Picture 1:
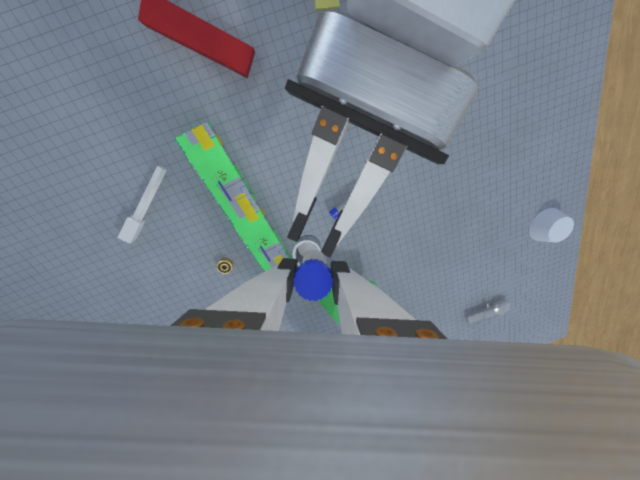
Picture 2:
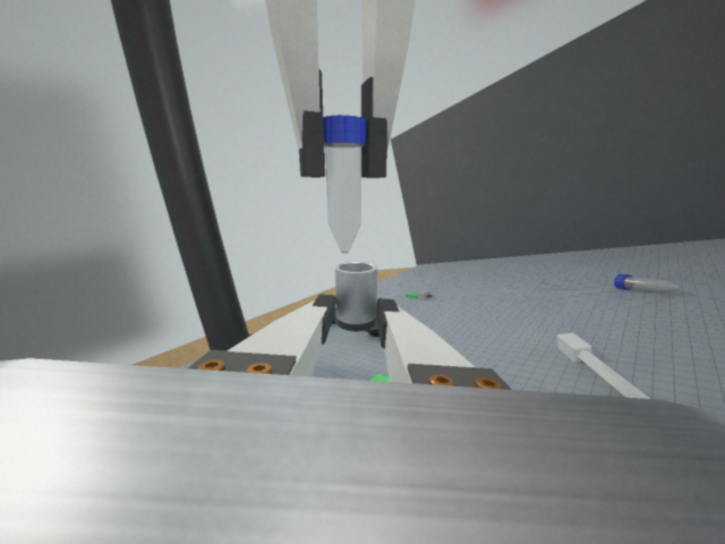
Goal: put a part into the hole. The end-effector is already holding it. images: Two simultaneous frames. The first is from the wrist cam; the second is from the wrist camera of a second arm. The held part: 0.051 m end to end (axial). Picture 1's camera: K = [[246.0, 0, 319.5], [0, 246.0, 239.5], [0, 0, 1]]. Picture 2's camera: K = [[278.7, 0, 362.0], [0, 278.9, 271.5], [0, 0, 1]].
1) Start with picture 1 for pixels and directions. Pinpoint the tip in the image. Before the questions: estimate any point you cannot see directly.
(314, 256)
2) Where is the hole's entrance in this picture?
(306, 254)
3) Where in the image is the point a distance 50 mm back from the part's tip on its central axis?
(313, 282)
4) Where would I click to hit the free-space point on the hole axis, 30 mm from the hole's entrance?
(304, 266)
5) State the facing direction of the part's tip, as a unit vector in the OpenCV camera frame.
[-0.01, -0.16, 0.99]
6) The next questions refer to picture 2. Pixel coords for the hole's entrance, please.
(356, 266)
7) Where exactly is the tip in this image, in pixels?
(345, 252)
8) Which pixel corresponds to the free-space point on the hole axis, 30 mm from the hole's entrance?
(355, 196)
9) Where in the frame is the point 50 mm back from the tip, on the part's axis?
(342, 121)
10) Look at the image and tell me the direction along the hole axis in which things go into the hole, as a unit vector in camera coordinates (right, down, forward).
[0.00, 0.95, 0.30]
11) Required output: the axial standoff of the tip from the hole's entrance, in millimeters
6.9 mm
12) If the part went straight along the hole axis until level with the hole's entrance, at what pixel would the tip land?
(345, 267)
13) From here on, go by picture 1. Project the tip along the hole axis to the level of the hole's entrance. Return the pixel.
(314, 254)
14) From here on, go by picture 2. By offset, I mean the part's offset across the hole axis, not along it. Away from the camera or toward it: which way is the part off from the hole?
toward
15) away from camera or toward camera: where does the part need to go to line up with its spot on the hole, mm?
away from camera, 2.1 mm
